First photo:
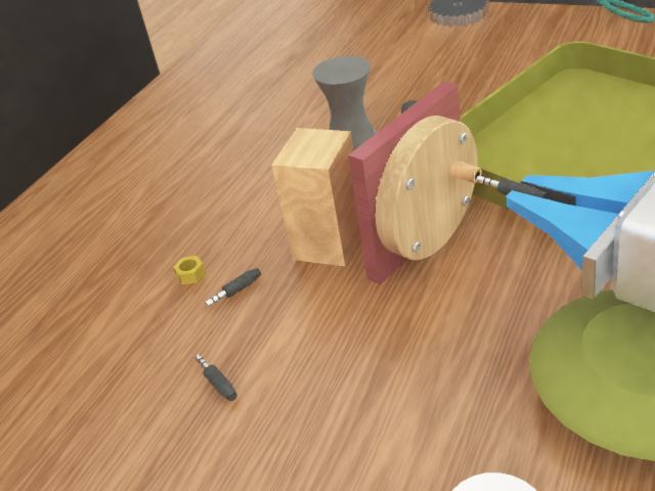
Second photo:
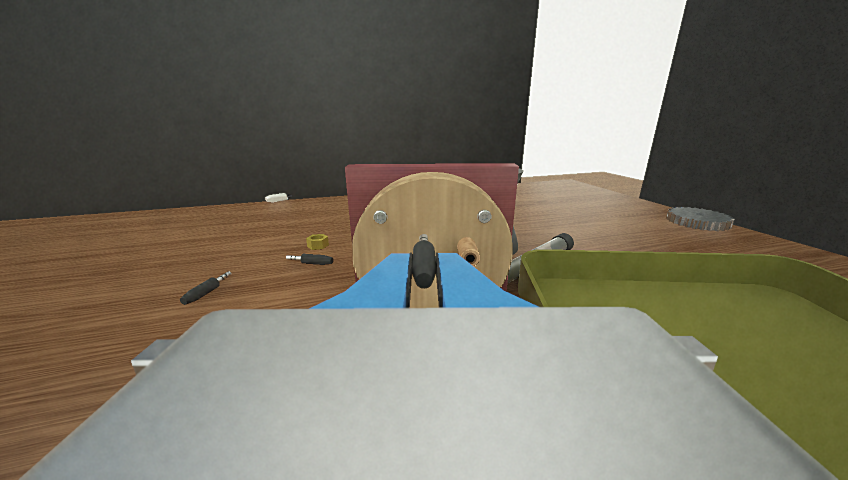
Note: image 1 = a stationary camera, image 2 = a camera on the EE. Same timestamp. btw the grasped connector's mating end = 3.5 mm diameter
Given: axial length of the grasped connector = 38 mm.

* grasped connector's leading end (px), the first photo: (477, 178)
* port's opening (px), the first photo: (477, 175)
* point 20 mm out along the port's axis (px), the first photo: (508, 185)
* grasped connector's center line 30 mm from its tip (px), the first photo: (529, 193)
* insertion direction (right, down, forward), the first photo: [-0.75, -0.33, 0.58]
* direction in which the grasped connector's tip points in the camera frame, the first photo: [-0.74, -0.30, 0.60]
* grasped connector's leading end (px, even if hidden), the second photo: (423, 237)
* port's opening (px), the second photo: (470, 258)
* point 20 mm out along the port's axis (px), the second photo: (476, 279)
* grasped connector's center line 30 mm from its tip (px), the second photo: (423, 269)
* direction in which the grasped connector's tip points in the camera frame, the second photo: [0.00, -0.34, 0.94]
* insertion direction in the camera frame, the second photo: [0.00, -0.37, 0.93]
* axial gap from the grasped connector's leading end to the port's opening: 14 mm
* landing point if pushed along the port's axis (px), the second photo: (423, 225)
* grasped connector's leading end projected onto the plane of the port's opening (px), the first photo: (454, 171)

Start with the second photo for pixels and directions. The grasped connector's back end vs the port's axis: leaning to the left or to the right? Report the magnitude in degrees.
right, 1°

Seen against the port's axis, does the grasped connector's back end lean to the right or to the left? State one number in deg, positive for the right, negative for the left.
+1

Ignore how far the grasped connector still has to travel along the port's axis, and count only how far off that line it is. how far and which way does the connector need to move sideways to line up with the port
18 mm right

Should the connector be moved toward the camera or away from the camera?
away from the camera

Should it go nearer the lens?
No

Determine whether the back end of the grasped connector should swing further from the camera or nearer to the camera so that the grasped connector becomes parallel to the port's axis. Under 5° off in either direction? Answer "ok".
ok
